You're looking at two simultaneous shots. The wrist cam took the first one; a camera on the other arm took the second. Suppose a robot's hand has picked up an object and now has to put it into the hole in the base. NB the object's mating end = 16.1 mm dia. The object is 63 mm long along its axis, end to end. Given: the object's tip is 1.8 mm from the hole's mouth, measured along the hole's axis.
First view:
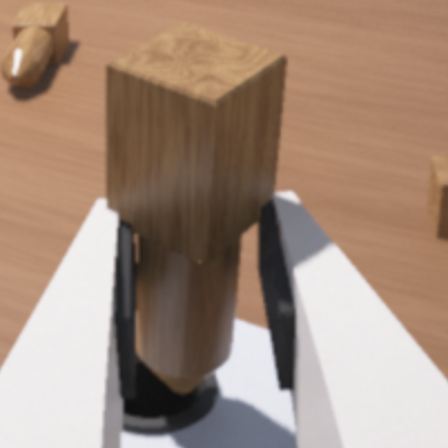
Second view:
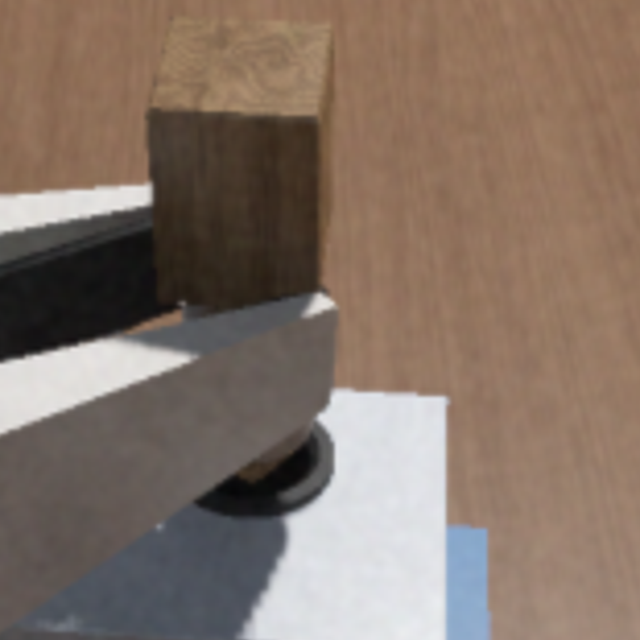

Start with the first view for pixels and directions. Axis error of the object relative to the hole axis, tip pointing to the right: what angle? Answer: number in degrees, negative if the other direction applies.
-3
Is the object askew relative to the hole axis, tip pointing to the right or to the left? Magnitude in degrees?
left, 3°
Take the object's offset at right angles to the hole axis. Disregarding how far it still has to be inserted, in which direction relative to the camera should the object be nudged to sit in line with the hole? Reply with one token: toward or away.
away
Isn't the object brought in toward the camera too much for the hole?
Yes
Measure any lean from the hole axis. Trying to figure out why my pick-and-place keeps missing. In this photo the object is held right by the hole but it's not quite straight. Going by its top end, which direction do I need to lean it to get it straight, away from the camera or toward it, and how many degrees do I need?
Away from the camera, 4°
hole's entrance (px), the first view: [152, 383]
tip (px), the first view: [182, 385]
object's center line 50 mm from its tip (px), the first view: [194, 135]
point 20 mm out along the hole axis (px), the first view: [147, 291]
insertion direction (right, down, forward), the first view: [0.02, 0.95, 0.33]
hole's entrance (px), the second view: [250, 450]
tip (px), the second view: [252, 469]
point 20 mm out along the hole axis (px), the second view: [252, 330]
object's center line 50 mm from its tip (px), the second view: [244, 159]
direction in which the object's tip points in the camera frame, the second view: [0.02, 0.71, 0.71]
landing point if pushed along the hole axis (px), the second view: [251, 479]
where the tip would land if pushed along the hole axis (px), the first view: [182, 393]
